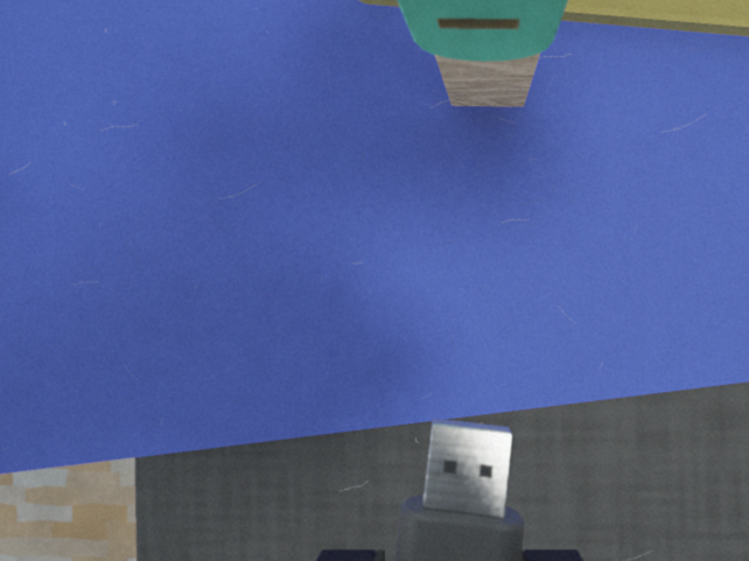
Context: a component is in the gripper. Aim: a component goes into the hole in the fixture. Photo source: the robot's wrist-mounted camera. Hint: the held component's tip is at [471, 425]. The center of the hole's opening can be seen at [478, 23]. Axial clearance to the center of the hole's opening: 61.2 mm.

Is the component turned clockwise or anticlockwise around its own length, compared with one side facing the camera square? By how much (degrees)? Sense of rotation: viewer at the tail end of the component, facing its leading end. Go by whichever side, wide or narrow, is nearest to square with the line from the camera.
4 degrees clockwise
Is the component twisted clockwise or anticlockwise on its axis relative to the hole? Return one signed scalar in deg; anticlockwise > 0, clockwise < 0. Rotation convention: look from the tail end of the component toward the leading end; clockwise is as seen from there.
-4
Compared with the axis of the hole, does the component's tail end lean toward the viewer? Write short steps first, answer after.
Leading end at [471, 425]
10 mm back along its center line: [464, 494]
If it were straight, that would be at [469, 491]
The difference has a component of 4.6 px toward the viewer
At about 3.1 px/mm, that's 4.6 / 3.1 = 1.5 mm
Its tail end leans asin(1.5 / 10) = 9° that way, so its leading end points away from the viewer
=> Yes
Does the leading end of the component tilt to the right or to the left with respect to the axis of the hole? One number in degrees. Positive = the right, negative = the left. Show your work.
Leading end at [471, 425]
10 mm back along its center line: [464, 494]
If it were straight, that would be at [469, 491]
The difference has a component of 5.3 px to the left
At about 6.66 px/mm, that's 5.3 / 6.66 = 0.8 mm
Its tail end leans asin(0.8 / 10) = 5° that way, so its leading end points to the right
=> 5
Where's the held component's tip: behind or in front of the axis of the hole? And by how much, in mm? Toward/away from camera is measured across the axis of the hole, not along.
0.4 mm in front
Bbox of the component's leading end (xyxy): [432, 417, 512, 433]
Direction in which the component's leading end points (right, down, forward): [0.11, -0.98, 0.15]
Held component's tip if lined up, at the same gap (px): [467, 424]
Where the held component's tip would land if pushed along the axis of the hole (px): [482, 23]
